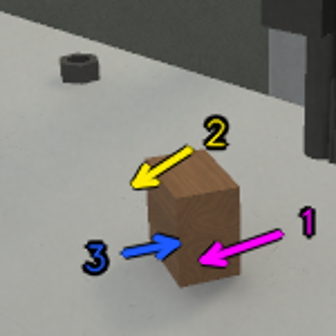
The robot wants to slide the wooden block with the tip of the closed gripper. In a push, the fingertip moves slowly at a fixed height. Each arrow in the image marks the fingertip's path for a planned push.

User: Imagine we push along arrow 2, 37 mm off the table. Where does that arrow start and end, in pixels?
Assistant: From (188, 150) to (136, 184)

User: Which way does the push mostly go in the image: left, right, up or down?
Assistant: left

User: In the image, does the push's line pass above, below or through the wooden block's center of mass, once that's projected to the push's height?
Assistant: Above it

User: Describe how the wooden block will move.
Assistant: It slides, and turns counterclockwise by about 30° (seen from above).
